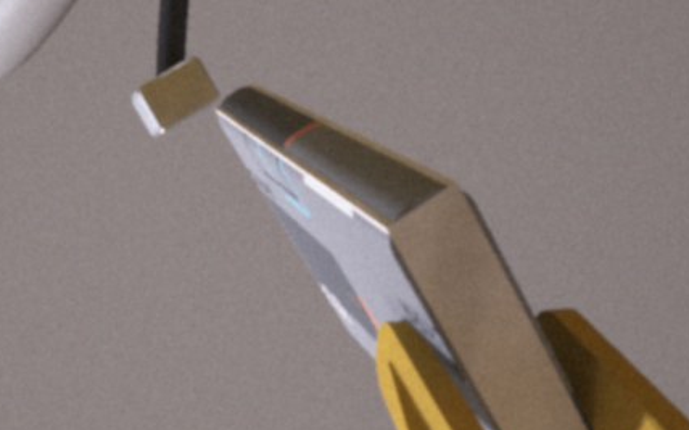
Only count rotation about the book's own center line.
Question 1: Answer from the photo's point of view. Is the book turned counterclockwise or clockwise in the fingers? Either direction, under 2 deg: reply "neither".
counterclockwise
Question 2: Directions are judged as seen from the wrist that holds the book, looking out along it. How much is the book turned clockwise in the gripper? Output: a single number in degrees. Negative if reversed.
-30
